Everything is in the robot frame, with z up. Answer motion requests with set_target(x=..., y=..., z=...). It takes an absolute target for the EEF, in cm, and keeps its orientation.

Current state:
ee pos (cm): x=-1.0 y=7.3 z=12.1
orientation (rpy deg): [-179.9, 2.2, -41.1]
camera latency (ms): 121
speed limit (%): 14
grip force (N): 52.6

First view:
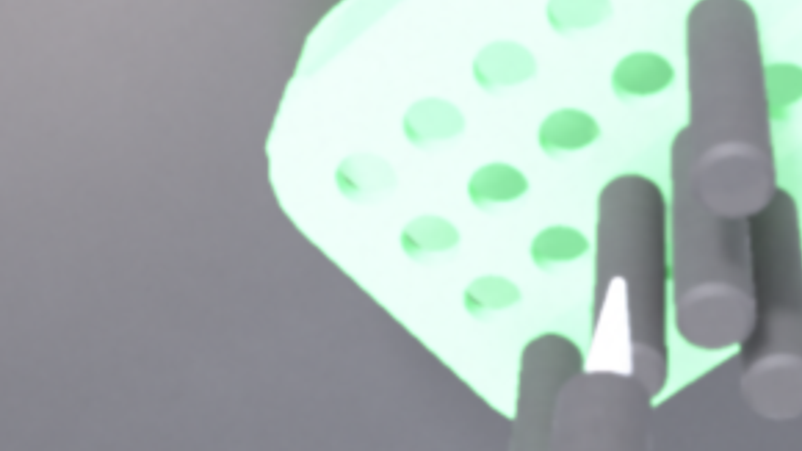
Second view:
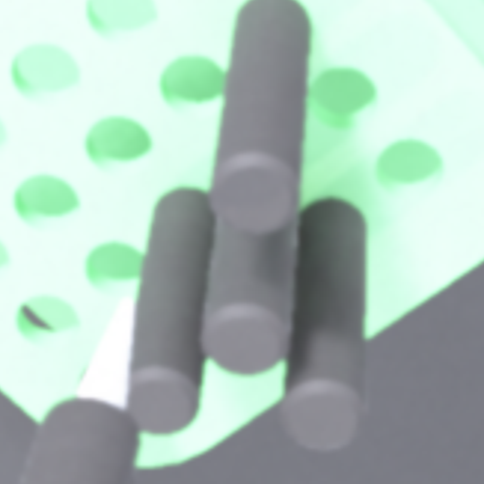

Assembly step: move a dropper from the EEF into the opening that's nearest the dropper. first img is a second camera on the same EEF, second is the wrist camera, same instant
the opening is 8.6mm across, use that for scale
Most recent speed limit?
14%

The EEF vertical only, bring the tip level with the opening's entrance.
set_target(x=-1.0, y=7.3, z=7.1)

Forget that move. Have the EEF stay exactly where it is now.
set_target(x=-1.0, y=7.3, z=12.1)
